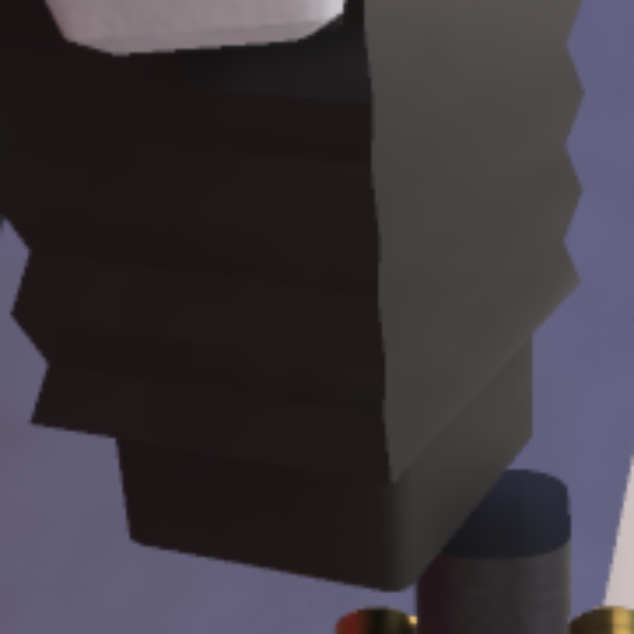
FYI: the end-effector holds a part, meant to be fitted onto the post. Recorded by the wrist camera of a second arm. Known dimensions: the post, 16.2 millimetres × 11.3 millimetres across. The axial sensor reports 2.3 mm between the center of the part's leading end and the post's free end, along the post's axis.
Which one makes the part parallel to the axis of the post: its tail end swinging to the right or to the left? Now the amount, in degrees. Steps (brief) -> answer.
Leading end at [343, 484]
30 mm back along its center line: [316, 62]
If it were straight, that would be at [322, 56]
The difference has a component of 4.7 px to the left
At about 15.75 px/mm, that's 4.7 / 15.75 = 0.3 mm
Its tail end leans asin(0.3 / 30) = 1° that way, so its leading end points to the right
=> Right, 1 deg

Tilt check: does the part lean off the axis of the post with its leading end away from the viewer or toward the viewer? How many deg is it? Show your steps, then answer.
Leading end at [343, 484]
30 mm back along its center line: [316, 62]
If it were straight, that would be at [322, 56]
The difference has a component of 5.2 px toward the viewer
At about 2.16 px/mm, that's 5.2 / 2.16 = 2.4 mm
Its tail end leans asin(2.4 / 30) = 5° that way, so its leading end points away from the viewer
=> Away, 5 deg

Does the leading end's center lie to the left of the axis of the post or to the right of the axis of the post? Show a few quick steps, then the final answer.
Leading end at [343, 484], post at [492, 510]
Gap along the axis ≈ 2.3 mm
Pushed straight on, it lands at [345, 513]
Its miss has a component of 147.7 px to the left
Scale that way ≈ 13.65 px/mm
Offset = 147.7 / 13.65 = 10.8 mm
=> Left

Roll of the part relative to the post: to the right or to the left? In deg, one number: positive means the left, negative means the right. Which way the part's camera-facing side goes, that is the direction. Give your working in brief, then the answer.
Across its leading end, its midline runs from [216, 463] to [478, 507]
Matched to the post, that would run from [199, 485] to [488, 484]
So it's rolled about 20° to the left
=> +20

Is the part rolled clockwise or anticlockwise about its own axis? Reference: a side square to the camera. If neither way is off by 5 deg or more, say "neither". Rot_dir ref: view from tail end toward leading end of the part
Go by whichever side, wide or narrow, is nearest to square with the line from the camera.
Clockwise
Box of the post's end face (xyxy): [413, 469, 571, 558]
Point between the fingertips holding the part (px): [318, 3]
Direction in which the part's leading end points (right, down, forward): [0.00, 0.88, 0.48]
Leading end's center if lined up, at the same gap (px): [492, 481]
